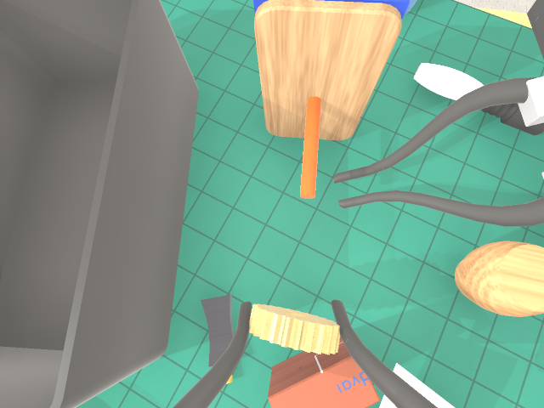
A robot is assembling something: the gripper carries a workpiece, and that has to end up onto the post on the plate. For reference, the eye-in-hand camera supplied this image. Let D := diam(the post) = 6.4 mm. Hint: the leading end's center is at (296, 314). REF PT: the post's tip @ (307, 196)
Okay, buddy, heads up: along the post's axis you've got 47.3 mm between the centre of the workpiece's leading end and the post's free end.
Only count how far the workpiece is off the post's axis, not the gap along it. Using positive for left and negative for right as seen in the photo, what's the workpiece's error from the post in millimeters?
+1.0 mm

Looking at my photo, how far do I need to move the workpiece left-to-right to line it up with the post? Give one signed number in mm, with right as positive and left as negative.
+1.0 mm

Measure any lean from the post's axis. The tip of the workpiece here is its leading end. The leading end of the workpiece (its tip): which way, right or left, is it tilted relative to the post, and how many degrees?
Right, 7°

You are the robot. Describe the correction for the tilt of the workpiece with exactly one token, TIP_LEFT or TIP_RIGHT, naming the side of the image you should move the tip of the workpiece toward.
TIP_LEFT
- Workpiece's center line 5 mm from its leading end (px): (294, 327)
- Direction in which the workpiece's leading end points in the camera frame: [0.21, -0.95, 0.22]
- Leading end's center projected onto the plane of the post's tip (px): (305, 197)
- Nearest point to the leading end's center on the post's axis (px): (299, 314)
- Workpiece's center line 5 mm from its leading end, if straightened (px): (295, 328)
